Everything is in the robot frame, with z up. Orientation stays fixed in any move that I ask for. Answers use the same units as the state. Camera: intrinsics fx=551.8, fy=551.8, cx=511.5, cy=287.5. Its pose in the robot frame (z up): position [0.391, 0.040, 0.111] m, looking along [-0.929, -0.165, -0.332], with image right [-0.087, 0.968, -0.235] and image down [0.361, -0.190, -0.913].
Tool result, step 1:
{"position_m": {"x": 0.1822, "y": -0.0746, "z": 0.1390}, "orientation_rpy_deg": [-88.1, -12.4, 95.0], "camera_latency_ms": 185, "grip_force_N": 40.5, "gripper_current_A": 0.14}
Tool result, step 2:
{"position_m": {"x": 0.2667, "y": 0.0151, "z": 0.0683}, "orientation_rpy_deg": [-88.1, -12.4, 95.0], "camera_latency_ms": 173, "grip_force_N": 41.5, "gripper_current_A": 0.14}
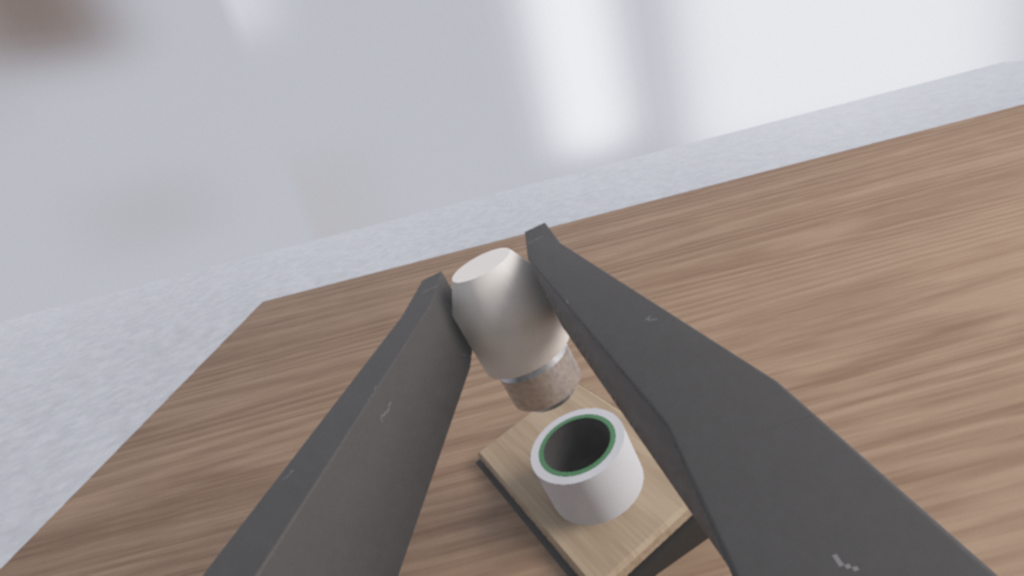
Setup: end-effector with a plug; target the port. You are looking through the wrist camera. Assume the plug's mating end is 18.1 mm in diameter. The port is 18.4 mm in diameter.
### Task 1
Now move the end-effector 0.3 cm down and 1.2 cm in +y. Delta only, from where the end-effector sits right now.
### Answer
{"x": 0.0000, "y": 0.0120, "z": -0.0030}
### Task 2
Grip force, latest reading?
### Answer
41.5 N
